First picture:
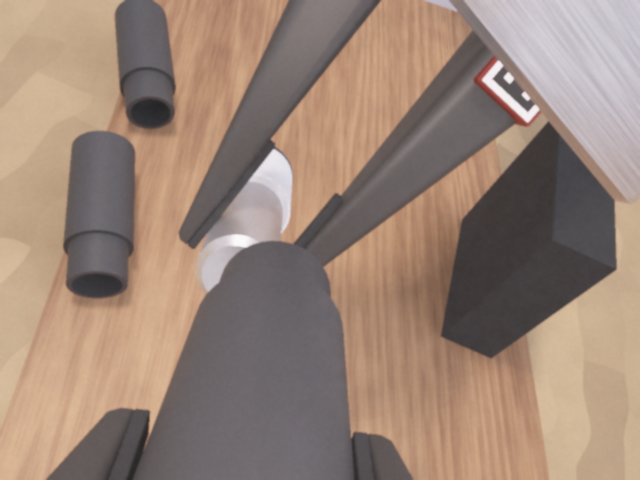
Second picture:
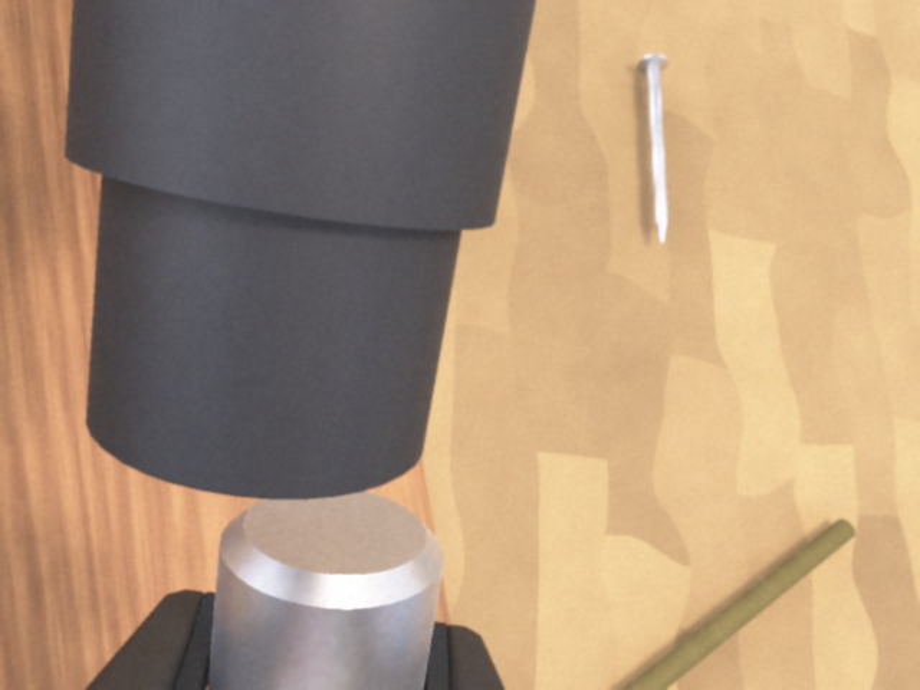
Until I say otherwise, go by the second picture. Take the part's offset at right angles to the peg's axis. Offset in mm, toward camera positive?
7.7 mm
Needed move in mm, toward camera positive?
-7.7 mm
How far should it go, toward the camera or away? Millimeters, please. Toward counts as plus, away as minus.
-7.7 mm
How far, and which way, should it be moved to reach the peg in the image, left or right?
6.9 mm right
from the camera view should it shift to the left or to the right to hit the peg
to the right
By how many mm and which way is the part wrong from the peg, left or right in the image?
6.9 mm left
